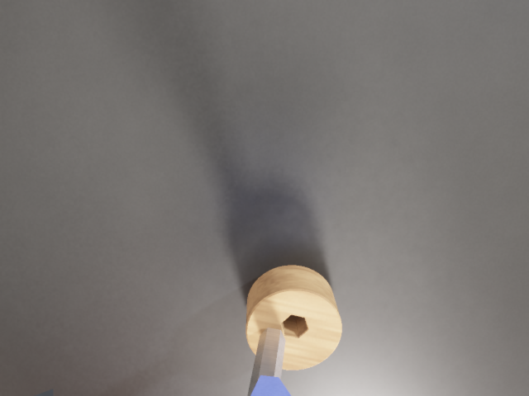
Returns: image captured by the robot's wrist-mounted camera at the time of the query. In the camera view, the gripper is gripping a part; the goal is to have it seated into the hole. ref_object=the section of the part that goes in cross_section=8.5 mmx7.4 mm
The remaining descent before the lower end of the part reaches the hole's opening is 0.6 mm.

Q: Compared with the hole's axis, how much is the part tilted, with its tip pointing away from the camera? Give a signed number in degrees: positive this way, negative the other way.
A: -2.3
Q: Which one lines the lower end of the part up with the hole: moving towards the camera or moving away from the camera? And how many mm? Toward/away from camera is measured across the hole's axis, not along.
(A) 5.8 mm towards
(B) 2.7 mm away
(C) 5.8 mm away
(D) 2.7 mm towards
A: D
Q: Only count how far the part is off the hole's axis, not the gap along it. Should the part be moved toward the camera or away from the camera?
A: toward the camera
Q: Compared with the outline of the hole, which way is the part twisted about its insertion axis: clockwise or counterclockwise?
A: It's twisted counterclockwise.
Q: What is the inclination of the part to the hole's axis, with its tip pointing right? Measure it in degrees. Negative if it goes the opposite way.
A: 8.2
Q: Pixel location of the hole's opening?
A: [294, 326]
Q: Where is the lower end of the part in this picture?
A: [272, 336]
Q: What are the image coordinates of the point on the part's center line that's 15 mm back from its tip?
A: [267, 369]
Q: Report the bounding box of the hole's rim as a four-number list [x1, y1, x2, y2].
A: [281, 315, 307, 337]
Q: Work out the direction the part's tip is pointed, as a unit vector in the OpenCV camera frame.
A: [0.13, -0.37, 0.92]
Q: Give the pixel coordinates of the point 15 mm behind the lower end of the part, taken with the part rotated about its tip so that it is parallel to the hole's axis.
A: [274, 368]
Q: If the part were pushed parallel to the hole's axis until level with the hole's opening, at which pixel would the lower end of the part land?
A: [272, 335]
